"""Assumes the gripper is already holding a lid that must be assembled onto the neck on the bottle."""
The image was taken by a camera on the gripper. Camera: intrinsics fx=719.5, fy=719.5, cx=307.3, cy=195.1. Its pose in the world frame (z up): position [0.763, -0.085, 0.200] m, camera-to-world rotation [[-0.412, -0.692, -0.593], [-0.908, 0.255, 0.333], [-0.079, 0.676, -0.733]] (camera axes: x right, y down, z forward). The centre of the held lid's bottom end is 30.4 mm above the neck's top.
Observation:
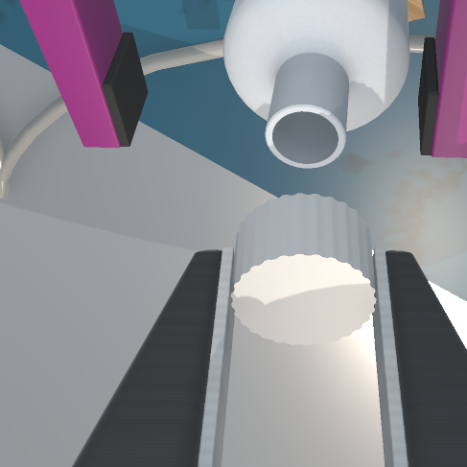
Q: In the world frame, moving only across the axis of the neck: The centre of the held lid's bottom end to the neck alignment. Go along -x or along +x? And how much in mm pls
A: -x, 2.4 mm

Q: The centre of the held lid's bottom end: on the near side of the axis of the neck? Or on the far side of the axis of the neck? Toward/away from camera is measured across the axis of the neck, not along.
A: near side

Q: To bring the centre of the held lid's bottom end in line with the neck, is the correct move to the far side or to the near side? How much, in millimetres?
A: far side, 3.9 mm

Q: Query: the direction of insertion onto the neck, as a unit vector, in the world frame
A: [0.00, 0.00, -1.00]

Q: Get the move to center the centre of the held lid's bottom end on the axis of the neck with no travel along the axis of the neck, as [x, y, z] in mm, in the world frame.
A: [-2.4, 3.6, 0.0]

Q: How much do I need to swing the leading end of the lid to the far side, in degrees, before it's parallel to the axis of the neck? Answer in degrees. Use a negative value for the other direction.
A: 0

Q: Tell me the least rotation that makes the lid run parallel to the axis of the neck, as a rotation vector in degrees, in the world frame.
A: [-4, 2, 0]

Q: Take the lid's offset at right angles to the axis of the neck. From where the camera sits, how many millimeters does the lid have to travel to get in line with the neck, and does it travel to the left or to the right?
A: 1.9 mm, to the left

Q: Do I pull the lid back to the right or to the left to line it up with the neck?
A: left

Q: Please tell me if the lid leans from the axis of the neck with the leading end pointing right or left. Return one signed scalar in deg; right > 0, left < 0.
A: -5

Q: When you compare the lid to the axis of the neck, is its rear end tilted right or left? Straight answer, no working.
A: right

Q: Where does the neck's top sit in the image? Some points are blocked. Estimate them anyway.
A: (305, 138)

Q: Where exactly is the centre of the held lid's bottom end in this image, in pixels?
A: (303, 242)

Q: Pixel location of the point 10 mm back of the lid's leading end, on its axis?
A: (303, 292)

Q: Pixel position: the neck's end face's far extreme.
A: (301, 168)

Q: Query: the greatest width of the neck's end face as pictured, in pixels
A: 81 px

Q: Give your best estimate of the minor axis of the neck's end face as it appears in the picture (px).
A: 63 px

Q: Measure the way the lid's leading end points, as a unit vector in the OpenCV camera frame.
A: [0.00, -0.69, 0.73]

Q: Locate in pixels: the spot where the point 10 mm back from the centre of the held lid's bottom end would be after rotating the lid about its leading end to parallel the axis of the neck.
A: (298, 292)

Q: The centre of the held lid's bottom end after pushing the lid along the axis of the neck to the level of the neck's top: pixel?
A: (317, 123)
